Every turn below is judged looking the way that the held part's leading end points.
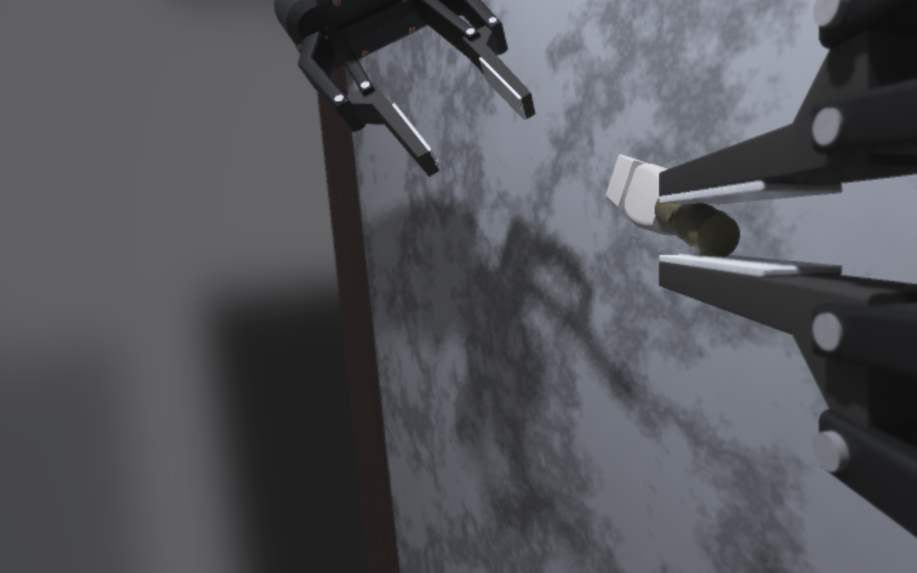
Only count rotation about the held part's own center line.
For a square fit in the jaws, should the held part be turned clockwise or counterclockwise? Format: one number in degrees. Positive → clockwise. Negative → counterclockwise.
-16
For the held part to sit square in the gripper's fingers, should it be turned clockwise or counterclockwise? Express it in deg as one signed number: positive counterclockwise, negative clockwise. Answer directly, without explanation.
16
